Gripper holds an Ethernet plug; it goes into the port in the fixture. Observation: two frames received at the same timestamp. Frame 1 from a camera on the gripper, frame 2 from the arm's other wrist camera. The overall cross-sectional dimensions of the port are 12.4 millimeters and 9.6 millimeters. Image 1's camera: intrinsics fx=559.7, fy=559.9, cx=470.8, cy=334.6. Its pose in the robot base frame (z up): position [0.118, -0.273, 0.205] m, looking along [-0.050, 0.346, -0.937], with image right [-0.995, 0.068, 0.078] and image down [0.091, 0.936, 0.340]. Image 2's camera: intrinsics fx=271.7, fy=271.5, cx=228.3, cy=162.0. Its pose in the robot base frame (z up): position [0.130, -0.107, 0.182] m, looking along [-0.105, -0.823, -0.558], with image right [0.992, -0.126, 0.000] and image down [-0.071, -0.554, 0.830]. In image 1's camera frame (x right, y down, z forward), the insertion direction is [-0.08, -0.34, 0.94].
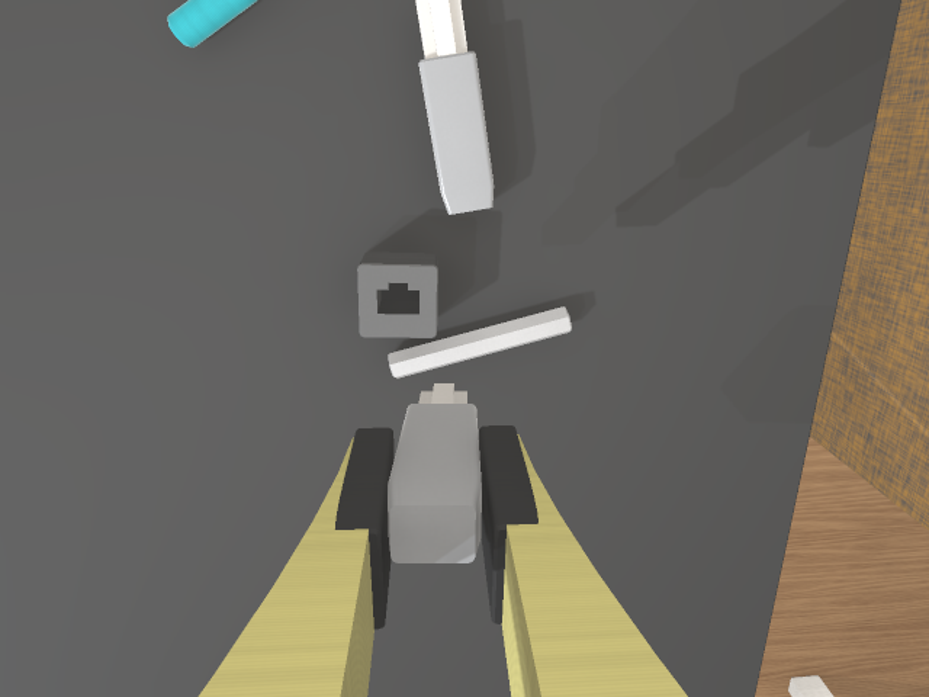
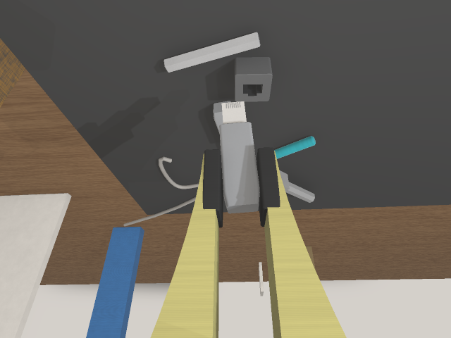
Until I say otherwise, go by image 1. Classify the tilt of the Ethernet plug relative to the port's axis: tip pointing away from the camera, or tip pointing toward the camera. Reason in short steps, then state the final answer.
Tip at (444,403)
50 mm back along its center line: (434,511)
If it were straight, that would be at (453,537)
The difference has a component of 24.2 px toward the camera
At about 4.91 px/mm, that's 24.2 / 4.91 = 4.9 mm
Its back end leans asin(4.9 / 50) = 6° that way, so its tip points away from the camera
Final answer: away
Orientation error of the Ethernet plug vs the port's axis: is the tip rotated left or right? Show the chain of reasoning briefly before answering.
Tip at (444,403)
50 mm back along its center line: (434,511)
If it were straight, that would be at (453,537)
The difference has a component of 20.0 px left
At about 5.94 px/mm, that's 20.0 / 5.94 = 3.4 mm
Its back end leans asin(3.4 / 50) = 4° that way, so its tip points right
Final answer: right
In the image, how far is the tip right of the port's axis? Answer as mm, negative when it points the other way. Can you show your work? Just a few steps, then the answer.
Tip at (444,403), port at (398,302)
Gap along the axis ≈ 32.4 mm
Pushed straight in, it lands at (440,355)
Its miss has a component of 43.8 px right
Scale that way ≈ 3.33 px/mm
Offset = 43.8 / 3.33 = 13.2 mm
Final answer: +13.2
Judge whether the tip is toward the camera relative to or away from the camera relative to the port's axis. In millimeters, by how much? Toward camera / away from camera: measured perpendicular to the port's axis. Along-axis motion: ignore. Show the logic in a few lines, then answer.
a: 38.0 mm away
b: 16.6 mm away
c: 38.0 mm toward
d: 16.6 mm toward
Image 1: tip at (444,403), port at (398,302)
Image 2: tip at (233,106), port at (252,89)
Let g be the gap along the axis, d the offset away from image 1's camera, and s the offset to the right in image 1
s ≈ 13.1 mm
In image 1 it looks 23.4 mm out along the axis: 0.29 g + 0.95 d - 0.13 s = 23.4
In image 2 it looks 7.6 mm out along the axis: 0.66 g - 0.75 d - 0.09 s = 7.6
Solving: g = 32.2 mm, d = 16.6 mm
Final answer: b
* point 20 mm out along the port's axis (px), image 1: (394,324)
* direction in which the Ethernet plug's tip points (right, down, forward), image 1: [-0.02, -0.24, 0.97]
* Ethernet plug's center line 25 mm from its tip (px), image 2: (236,146)
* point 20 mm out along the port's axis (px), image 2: (254,111)
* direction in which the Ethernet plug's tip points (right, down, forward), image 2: [-0.07, -0.88, 0.47]
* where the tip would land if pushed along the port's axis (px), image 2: (232,67)
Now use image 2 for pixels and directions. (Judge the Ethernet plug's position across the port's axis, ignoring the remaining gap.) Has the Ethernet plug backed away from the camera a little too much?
No
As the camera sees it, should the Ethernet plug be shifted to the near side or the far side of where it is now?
the far side
